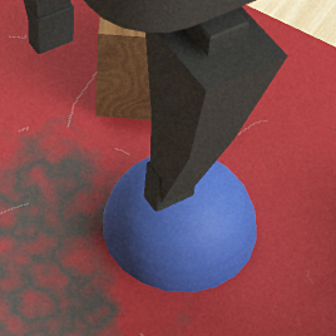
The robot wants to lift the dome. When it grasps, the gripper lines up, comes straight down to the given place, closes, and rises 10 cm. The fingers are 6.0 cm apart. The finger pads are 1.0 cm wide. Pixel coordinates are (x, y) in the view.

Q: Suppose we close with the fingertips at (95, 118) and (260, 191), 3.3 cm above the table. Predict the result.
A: The fingers miss it, and close on air.
